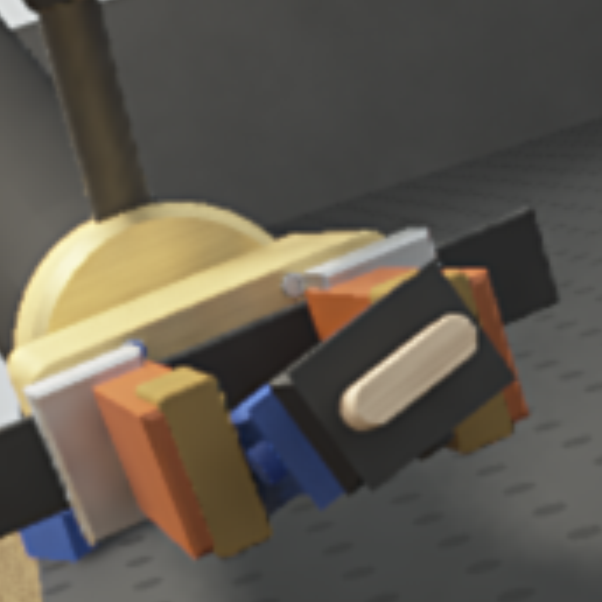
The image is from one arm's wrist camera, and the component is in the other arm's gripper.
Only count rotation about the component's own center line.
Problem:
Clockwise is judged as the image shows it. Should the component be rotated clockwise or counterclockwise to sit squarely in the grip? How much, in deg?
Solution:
15 degrees clockwise
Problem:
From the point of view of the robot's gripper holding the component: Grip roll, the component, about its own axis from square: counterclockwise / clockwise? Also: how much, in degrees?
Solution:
15 degrees clockwise
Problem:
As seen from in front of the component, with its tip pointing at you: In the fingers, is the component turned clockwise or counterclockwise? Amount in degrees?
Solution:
15 degrees counterclockwise
